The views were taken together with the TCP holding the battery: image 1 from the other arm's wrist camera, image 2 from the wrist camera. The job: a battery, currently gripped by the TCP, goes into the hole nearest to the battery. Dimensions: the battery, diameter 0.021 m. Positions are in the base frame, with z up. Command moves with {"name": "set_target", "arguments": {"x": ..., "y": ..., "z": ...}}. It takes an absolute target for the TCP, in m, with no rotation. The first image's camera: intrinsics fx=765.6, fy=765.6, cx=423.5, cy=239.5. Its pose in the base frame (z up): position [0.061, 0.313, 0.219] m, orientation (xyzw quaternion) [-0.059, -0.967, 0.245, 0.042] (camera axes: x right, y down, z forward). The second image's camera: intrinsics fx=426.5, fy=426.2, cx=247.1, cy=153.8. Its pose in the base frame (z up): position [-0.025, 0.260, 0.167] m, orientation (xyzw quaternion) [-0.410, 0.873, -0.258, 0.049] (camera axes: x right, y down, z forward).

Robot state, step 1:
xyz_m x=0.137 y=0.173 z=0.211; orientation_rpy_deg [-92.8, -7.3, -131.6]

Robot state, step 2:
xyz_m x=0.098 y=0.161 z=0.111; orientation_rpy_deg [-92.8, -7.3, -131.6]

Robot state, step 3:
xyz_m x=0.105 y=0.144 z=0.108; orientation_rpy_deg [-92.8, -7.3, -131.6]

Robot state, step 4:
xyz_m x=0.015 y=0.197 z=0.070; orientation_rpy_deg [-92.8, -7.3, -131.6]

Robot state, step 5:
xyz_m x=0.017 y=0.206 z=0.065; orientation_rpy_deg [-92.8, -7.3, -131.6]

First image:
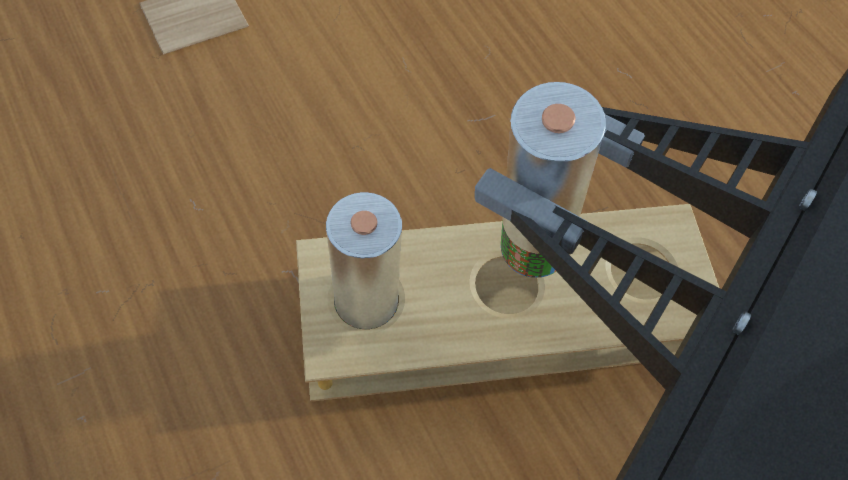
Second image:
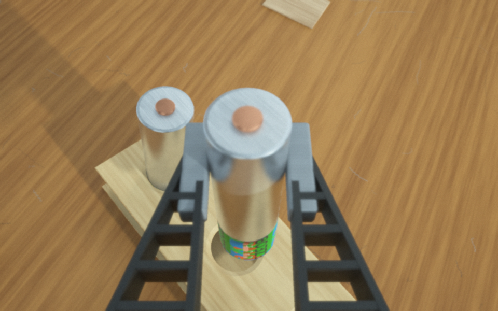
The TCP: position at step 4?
x=0.015 y=0.197 z=0.070
